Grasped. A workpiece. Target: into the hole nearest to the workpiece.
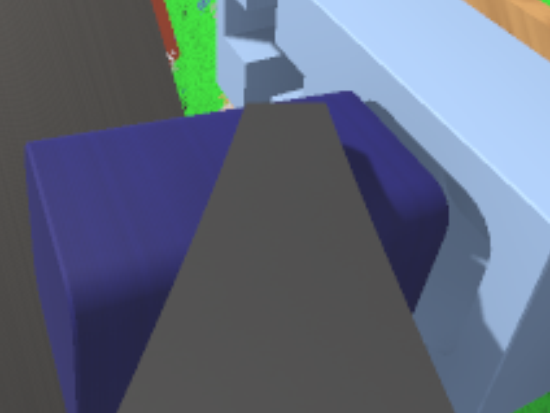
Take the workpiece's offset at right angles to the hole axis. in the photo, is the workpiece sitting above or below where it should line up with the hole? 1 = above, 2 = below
1
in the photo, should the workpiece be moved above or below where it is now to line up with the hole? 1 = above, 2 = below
2
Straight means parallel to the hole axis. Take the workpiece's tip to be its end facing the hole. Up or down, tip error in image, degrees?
Down 4°
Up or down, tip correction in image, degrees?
Up 4°
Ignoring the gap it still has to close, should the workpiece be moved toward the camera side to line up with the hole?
Yes
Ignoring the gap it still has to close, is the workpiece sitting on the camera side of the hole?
No
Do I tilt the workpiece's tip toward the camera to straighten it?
Yes.
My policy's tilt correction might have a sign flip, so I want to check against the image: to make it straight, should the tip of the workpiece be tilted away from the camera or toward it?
The tip should be tilted toward the camera.
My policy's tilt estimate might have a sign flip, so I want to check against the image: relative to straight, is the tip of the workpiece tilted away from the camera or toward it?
The tip is tilted away from the camera.
